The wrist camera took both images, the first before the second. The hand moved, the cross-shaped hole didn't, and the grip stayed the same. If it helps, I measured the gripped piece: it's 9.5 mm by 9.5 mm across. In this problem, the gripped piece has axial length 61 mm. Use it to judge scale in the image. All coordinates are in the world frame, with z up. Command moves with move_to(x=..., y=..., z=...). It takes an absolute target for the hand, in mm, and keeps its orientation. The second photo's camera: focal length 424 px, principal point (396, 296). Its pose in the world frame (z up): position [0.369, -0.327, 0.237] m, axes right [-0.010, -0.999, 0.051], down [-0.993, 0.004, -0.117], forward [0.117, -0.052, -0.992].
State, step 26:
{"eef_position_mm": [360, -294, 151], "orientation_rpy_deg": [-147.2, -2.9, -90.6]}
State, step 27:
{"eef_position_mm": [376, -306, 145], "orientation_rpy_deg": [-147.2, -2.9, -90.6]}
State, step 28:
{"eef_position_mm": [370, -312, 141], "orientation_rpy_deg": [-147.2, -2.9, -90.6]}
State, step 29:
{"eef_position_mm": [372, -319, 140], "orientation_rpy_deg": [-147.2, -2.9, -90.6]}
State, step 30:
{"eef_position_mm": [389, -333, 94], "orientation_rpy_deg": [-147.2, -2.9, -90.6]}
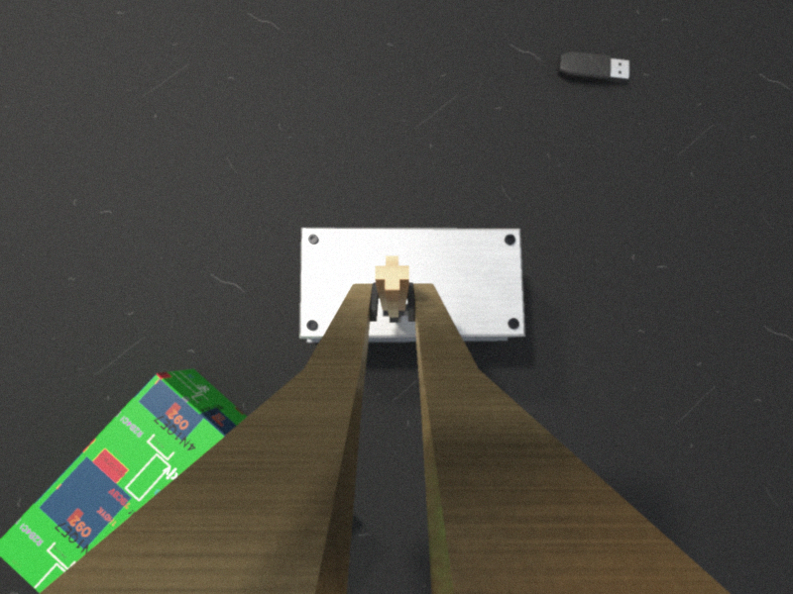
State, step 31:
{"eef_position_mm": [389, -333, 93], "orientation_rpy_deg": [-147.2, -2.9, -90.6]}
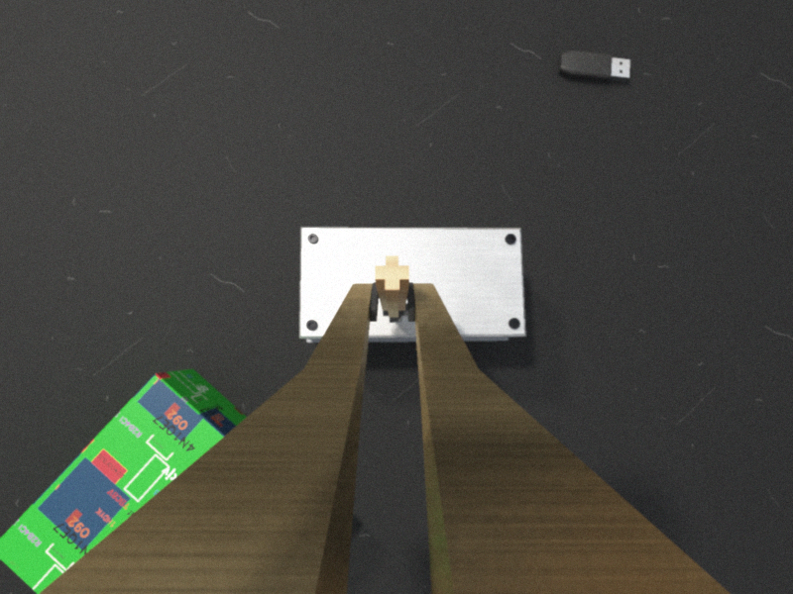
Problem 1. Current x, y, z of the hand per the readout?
[389, -333, 93]
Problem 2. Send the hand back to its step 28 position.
move_to(x=370, y=-312, z=141)
